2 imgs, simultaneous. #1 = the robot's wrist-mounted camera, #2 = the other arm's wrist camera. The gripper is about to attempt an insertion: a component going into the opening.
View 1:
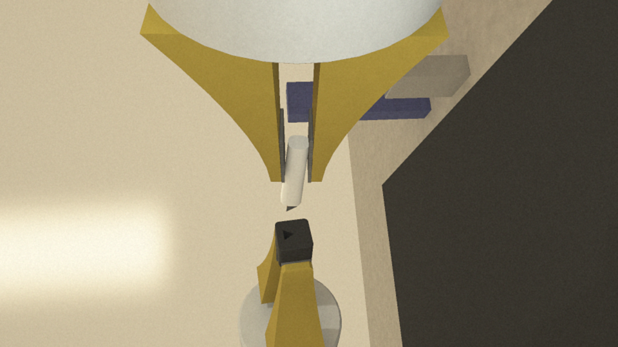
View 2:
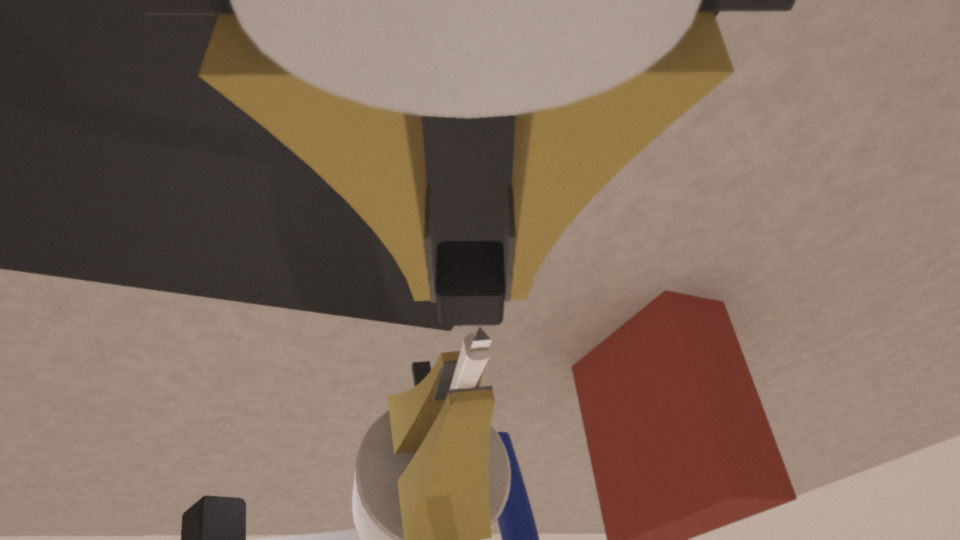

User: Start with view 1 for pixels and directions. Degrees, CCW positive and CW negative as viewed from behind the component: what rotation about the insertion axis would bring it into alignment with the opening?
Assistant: 10°
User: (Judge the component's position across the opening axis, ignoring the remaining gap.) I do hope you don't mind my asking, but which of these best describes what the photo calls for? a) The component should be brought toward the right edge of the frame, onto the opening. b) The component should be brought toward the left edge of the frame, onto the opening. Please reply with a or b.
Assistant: b
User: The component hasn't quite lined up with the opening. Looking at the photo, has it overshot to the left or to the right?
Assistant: It has overshot to the right.
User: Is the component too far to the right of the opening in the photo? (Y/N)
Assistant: Y
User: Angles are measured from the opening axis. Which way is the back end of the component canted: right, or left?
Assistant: It's canted right.
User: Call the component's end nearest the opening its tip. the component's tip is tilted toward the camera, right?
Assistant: no
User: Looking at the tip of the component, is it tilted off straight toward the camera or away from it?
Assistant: Away
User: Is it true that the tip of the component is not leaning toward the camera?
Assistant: Yes
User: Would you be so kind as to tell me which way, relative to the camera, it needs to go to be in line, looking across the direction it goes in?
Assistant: Toward the camera
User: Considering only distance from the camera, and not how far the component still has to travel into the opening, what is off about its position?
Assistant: It is too far from the camera
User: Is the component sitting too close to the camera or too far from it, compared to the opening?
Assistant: Too far
